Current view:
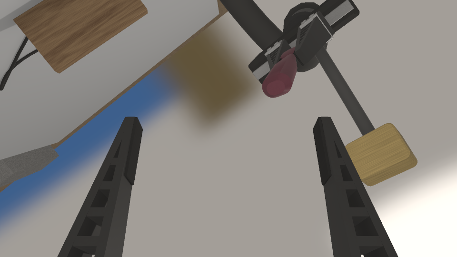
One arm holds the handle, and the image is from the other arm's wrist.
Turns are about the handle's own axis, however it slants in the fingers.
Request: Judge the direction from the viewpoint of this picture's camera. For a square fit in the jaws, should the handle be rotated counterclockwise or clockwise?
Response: Counterclockwise
